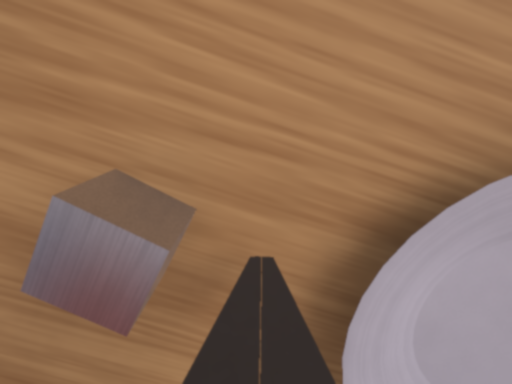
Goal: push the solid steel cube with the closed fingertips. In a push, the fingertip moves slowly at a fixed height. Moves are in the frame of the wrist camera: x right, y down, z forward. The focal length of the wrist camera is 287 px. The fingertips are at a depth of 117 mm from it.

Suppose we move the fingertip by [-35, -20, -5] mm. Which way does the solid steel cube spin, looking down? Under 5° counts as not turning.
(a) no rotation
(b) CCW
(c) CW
b

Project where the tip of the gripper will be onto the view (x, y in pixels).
[170, 214]
